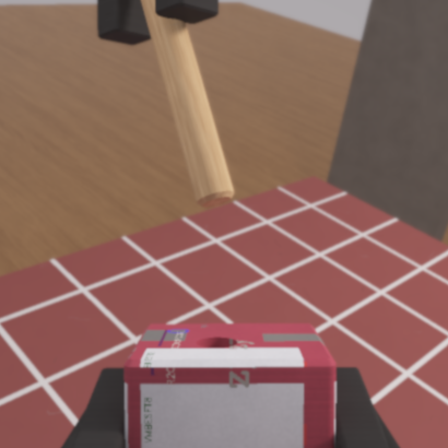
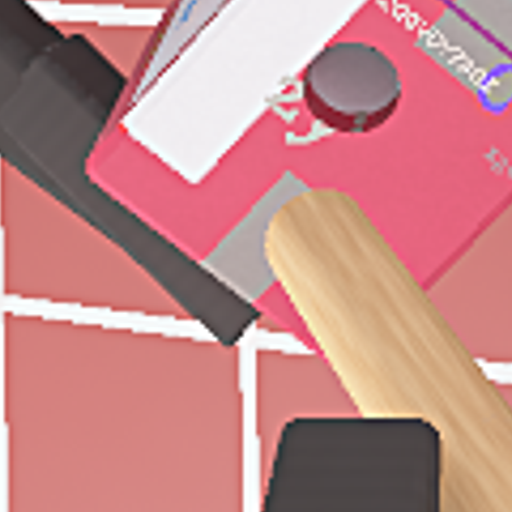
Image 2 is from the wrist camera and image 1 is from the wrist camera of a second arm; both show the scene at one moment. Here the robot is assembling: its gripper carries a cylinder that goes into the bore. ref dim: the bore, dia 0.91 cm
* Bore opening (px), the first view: [216, 342]
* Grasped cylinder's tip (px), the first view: [216, 202]
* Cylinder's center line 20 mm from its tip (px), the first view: [192, 117]
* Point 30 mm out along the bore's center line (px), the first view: [216, 205]
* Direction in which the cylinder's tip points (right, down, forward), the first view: [0.27, 0.95, -0.17]
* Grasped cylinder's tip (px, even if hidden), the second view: [313, 233]
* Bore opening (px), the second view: [351, 87]
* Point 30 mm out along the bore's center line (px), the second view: [315, 229]
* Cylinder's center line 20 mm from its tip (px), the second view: [387, 341]
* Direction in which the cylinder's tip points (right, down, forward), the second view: [-0.36, -0.25, 0.90]
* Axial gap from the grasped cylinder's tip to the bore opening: 30.7 mm
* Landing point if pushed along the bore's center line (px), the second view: [350, 88]
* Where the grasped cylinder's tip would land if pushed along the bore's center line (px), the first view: [217, 342]

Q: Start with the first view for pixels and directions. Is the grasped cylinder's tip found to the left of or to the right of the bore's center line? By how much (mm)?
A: 0.1 mm right

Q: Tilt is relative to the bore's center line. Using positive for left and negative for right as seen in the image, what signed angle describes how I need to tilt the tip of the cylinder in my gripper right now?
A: 15°

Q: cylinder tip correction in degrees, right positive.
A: -15

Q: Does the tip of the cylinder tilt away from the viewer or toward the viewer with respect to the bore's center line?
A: Toward
